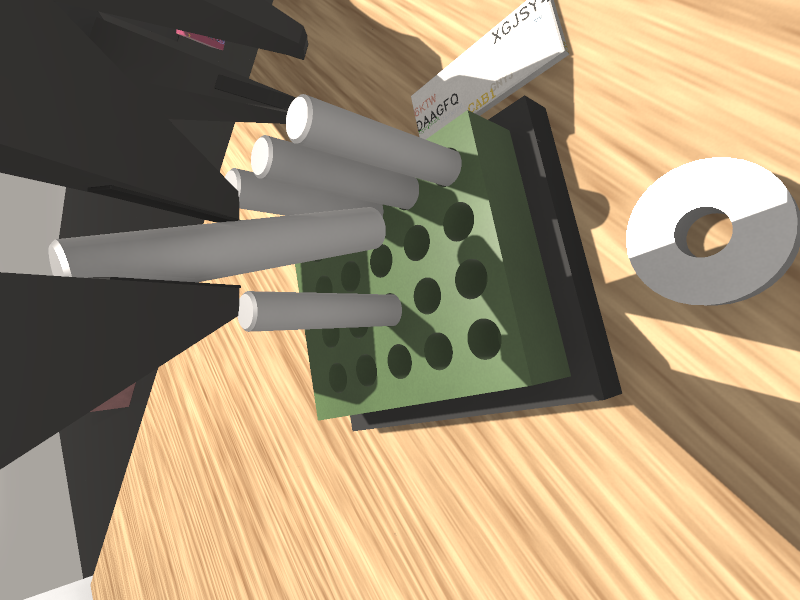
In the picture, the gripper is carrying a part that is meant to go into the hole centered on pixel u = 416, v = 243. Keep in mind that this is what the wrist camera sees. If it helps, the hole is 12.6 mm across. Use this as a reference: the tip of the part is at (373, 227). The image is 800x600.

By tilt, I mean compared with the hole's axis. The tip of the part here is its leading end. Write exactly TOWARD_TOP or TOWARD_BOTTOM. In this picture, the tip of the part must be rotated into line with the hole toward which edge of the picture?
TOWARD_BOTTOM
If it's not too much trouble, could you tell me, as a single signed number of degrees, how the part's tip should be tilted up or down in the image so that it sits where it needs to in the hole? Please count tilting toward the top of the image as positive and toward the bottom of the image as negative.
-12.7°
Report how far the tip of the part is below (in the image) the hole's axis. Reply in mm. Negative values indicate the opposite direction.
-2.6
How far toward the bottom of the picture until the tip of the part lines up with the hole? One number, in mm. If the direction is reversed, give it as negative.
2.6
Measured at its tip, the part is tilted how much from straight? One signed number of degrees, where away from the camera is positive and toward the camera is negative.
+2.9°
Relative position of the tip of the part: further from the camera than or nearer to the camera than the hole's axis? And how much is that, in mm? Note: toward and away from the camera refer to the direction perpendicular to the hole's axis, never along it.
Nearer, 13.1 mm
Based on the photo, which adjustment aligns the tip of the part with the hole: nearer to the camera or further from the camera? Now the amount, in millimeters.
Further, 13.1 mm
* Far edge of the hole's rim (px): (403, 241)
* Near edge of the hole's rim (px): (429, 245)
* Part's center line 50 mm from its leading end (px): (192, 254)
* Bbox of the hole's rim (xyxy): [403, 224, 429, 261]
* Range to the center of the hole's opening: 16.2 cm
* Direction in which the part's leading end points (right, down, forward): [0.69, -0.22, 0.69]
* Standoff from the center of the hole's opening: 31.2 mm
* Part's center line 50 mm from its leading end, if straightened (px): (185, 198)
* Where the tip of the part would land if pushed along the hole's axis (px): (446, 239)
